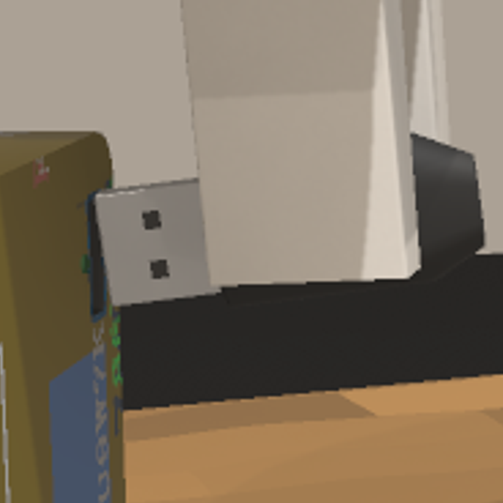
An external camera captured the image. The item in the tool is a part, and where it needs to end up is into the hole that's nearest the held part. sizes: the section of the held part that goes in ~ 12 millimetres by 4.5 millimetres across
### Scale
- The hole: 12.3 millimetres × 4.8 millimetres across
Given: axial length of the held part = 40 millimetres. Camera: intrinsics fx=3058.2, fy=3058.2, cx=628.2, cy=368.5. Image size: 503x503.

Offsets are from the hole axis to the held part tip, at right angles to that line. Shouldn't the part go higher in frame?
No
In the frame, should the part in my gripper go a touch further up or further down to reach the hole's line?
down
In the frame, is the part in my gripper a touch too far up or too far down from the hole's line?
up
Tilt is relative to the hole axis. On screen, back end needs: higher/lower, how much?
Lower, 8°
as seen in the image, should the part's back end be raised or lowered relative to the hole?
it should be lowered.
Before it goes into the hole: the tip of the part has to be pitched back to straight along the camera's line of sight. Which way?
Away from the lens
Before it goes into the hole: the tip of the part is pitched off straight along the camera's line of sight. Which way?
Toward the lens
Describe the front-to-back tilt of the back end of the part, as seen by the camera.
Leaning away from the camera
